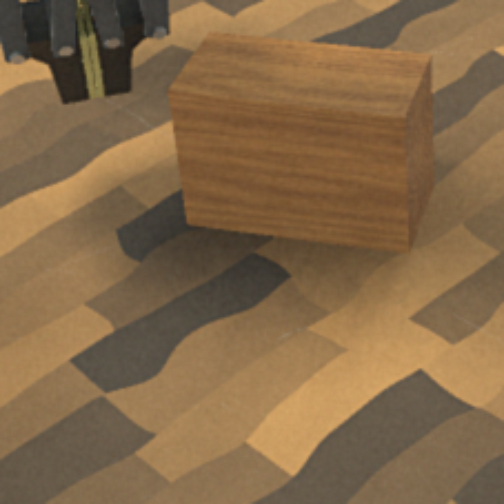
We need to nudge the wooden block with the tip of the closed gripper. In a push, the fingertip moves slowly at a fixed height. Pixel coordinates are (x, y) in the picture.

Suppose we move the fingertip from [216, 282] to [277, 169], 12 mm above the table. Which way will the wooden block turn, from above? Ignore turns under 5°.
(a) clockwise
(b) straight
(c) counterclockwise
a
